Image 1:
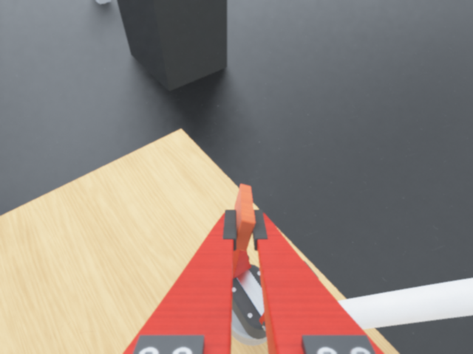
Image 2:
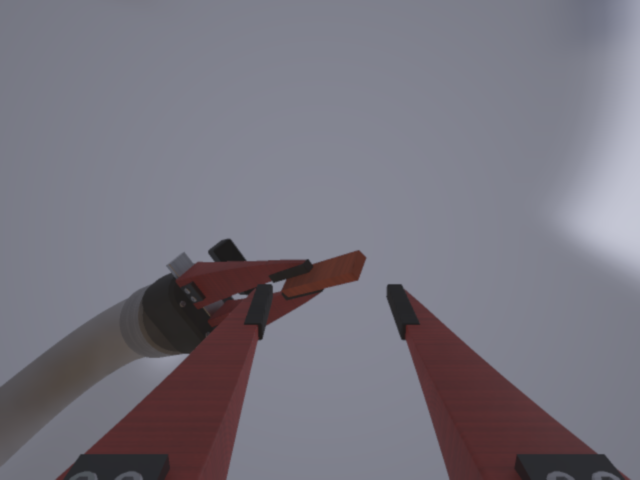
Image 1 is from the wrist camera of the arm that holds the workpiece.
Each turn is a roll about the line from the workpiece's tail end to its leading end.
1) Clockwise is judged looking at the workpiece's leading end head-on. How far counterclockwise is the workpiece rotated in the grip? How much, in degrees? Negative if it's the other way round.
15
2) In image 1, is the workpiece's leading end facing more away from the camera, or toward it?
Away
